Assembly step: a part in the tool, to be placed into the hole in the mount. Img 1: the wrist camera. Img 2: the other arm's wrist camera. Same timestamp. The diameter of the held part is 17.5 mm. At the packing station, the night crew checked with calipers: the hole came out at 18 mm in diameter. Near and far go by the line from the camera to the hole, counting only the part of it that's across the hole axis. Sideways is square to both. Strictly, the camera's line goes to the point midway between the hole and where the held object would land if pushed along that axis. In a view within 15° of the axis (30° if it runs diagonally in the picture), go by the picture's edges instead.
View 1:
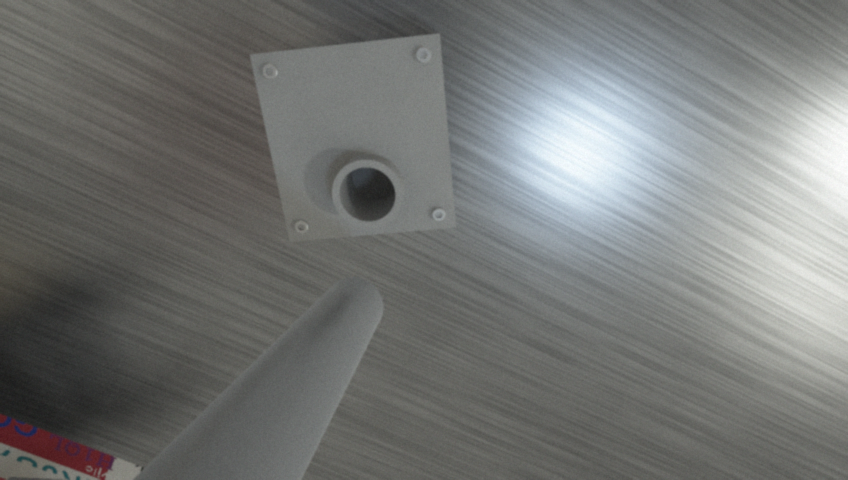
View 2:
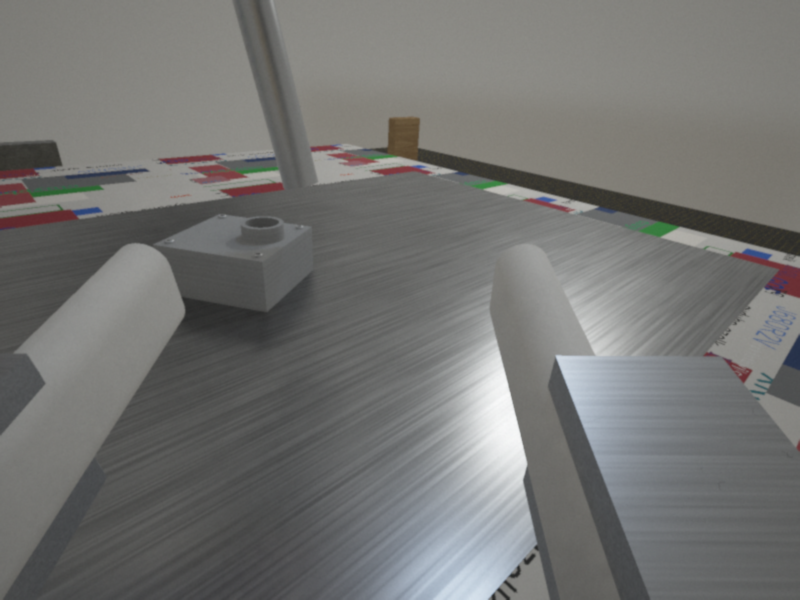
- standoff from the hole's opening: 24.4 mm
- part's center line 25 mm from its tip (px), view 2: (287, 133)
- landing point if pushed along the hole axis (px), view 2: (303, 231)
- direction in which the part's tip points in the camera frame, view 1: [0.07, -0.15, 0.99]
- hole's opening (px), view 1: (367, 194)
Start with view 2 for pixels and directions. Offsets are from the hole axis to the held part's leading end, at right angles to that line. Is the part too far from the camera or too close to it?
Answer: Too close to the camera, by 16.6 mm.
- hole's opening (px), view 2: (262, 222)
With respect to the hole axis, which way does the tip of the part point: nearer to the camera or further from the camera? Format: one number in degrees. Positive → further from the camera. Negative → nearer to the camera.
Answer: -5
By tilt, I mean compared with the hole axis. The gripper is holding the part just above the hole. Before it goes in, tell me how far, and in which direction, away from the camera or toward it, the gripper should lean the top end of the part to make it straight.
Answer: 5 degrees, toward the camera
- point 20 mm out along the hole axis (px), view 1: (358, 214)
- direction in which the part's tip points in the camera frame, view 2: [0.17, 0.89, 0.42]
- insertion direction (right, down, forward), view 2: [-0.05, 0.89, 0.46]
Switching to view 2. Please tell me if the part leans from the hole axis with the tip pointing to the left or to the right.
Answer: right
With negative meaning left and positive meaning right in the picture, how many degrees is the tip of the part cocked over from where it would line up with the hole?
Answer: 12°
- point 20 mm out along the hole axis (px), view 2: (258, 185)
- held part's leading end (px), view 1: (353, 306)
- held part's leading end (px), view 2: (301, 185)
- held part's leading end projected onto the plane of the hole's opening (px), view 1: (365, 271)
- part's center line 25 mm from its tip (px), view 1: (332, 334)
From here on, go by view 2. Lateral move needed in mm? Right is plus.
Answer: -21.1 mm
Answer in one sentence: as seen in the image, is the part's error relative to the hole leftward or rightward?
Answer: Its error is rightward.
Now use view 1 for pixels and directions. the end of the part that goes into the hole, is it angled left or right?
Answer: right
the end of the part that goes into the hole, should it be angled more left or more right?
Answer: left
